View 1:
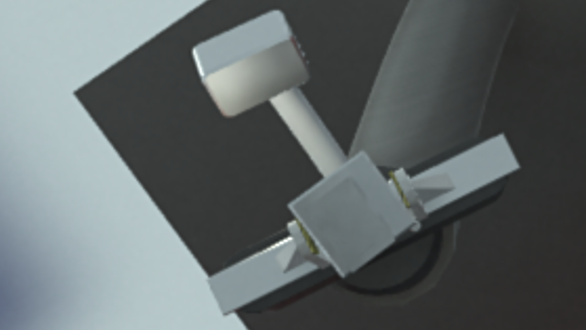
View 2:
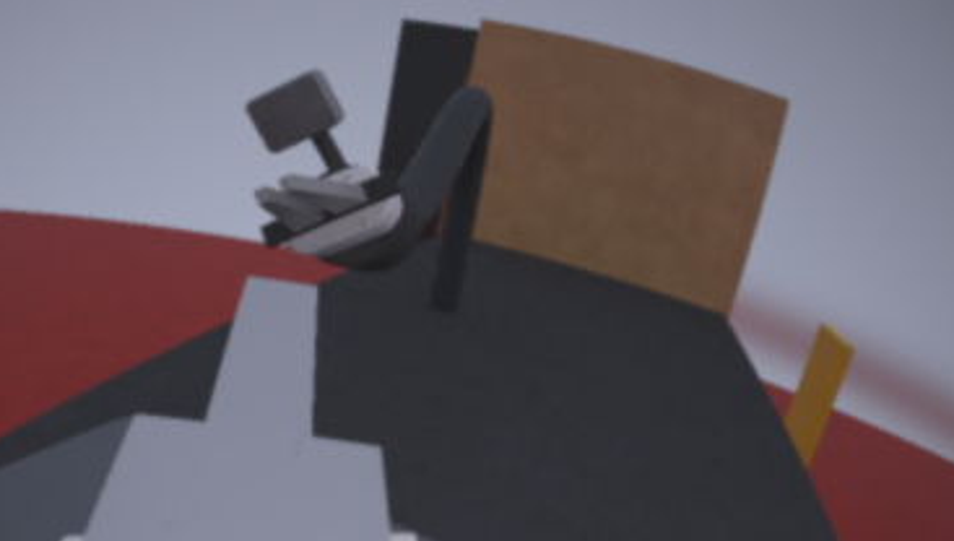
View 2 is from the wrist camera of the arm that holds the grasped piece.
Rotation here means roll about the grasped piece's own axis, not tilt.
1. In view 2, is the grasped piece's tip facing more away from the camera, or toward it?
away

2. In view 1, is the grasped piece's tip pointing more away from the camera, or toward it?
toward

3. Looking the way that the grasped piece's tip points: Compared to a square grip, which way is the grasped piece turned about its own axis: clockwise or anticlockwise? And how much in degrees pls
clockwise, 11°
